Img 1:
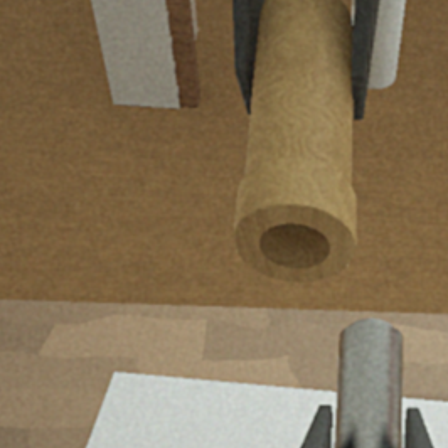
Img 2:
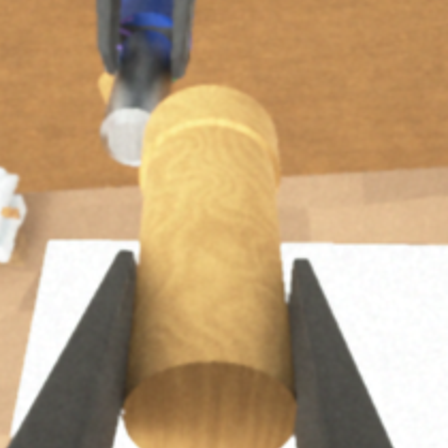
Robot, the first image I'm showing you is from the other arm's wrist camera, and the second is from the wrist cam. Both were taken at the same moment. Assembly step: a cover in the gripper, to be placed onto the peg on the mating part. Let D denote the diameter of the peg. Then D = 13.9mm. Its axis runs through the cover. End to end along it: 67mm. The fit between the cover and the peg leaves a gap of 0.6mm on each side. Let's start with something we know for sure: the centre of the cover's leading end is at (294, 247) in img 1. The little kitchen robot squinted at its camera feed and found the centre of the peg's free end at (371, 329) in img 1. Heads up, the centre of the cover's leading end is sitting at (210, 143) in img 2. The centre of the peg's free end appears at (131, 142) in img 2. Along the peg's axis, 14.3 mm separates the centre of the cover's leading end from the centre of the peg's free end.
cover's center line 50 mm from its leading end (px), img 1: (304, 77)
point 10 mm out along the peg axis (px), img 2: (126, 166)
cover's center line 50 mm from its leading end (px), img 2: (210, 329)
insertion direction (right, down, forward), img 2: [0.00, -0.62, 0.79]
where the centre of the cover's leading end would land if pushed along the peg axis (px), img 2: (211, 108)
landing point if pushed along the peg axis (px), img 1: (290, 306)
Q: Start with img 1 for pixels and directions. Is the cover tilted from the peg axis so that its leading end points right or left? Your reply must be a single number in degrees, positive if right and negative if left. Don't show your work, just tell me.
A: 1
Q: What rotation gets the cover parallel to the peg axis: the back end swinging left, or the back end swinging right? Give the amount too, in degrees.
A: right, 1 deg
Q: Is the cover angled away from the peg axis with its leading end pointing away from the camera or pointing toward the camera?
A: toward
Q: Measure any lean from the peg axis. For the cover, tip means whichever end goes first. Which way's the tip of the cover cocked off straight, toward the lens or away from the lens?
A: Toward
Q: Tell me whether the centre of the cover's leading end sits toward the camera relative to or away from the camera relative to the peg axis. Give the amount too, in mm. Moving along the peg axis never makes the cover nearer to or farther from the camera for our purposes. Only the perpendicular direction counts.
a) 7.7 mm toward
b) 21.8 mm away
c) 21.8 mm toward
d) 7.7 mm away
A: a
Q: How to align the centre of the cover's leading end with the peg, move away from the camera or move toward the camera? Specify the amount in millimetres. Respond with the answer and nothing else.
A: away, 7.7 mm
